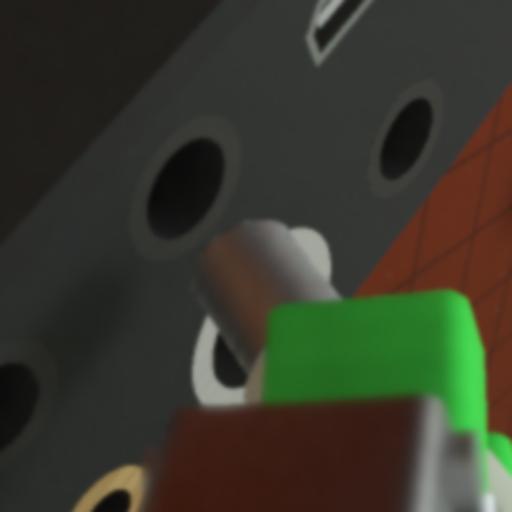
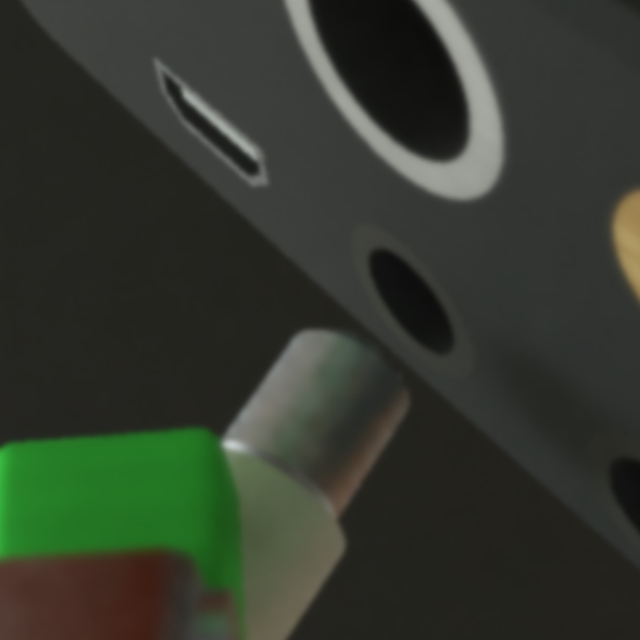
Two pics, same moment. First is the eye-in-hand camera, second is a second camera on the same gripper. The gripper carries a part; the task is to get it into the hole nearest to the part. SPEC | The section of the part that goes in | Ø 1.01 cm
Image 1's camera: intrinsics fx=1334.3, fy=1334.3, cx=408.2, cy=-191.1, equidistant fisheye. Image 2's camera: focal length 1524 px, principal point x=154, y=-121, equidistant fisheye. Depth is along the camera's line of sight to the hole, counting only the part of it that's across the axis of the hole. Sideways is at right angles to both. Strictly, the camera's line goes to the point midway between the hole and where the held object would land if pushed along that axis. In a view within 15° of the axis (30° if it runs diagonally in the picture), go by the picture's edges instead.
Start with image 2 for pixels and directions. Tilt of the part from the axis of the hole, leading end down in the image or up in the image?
Up
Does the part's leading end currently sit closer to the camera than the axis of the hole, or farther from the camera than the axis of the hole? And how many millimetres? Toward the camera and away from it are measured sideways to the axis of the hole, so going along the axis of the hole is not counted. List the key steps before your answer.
Image 2: leading end at x=359, y=360, hole at x=411, y=301
Image 1: leading end at x=233, y=250, hole at x=186, y=188
Let g be the gap along the axis, d the offset away from image 2's camera, and s the offset downward in image 2
s ≈ 1.3 mm
In image 2 it looks 5.7 mm out along the axis: 0.93 g + 0.36 d = 5.7
In image 1 it looks 2.7 mm across the axis (down is positive): -0.76 d + 0.65 s = 2.7
Solving: g = 7.1 mm, d = -2.4 mm
Final answer: Closer, 2.4 mm
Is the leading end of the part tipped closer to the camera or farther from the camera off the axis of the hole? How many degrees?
Farther, 12°
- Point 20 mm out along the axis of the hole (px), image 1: x=362, y=287
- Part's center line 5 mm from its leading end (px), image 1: x=261, y=290
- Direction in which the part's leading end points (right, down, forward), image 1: [-0.55, -0.47, 0.69]
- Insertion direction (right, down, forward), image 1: [-0.81, -0.26, 0.52]
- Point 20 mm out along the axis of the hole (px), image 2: x=206, y=447
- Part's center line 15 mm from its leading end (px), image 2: x=255, y=514
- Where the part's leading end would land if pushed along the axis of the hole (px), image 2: x=430, y=308
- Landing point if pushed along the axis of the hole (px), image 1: x=174, y=216
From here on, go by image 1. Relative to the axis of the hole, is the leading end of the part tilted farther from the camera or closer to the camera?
Farther
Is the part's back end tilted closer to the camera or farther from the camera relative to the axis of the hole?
Closer
